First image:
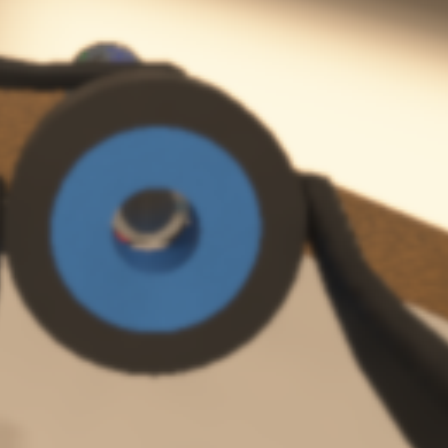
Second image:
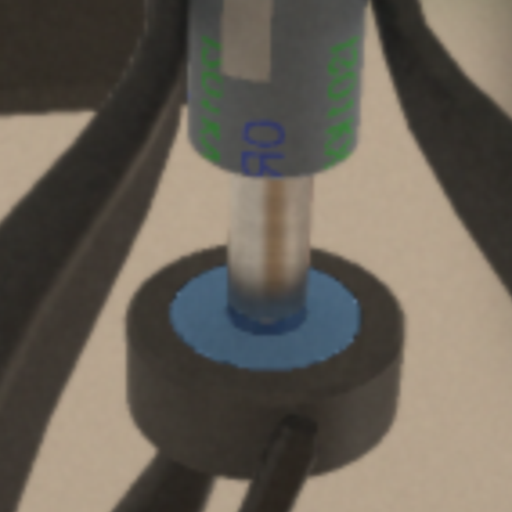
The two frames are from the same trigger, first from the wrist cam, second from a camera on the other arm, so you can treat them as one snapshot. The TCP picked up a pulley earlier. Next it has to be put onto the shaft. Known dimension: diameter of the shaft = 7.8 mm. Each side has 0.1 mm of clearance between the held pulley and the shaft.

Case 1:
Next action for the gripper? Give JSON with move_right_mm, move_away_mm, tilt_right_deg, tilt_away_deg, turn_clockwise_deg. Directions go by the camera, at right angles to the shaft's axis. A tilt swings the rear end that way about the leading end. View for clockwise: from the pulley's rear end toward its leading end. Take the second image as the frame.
{"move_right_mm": 0.0, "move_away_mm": 0.0, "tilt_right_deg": 0, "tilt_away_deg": 0, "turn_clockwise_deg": 0}
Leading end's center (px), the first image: (148,208)
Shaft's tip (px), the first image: (148,207)
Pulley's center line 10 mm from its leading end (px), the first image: (156,230)
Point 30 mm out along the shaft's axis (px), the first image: (173,285)
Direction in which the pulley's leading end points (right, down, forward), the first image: [0.01, -0.09, 1.00]
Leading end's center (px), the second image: (266,311)
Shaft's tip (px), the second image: (266,306)
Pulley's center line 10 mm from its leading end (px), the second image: (262,391)
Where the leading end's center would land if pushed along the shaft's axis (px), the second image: (266,306)
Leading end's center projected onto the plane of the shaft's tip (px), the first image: (148,207)
